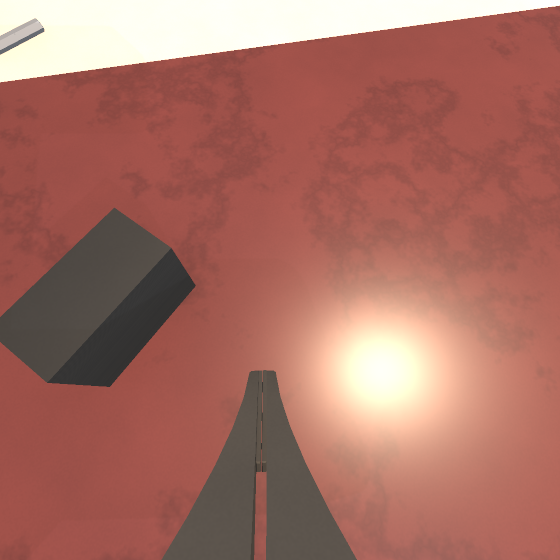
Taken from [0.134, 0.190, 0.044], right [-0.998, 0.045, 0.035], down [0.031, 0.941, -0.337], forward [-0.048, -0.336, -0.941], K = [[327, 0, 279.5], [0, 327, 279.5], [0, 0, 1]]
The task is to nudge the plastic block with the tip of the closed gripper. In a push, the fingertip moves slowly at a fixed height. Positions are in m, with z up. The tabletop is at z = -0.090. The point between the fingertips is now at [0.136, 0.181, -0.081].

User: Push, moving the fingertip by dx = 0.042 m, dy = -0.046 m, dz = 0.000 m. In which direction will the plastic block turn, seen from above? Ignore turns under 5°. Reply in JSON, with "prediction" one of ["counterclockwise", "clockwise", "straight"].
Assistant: {"prediction": "counterclockwise"}
